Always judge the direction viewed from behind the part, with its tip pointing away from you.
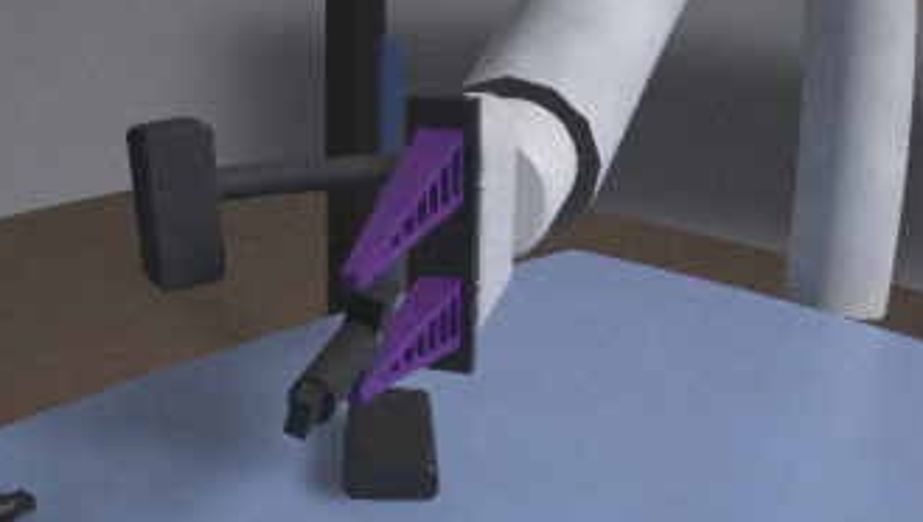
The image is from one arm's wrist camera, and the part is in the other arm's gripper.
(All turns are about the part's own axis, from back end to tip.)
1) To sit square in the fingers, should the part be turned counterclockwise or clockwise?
Clockwise
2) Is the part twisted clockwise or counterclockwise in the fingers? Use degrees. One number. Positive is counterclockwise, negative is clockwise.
18
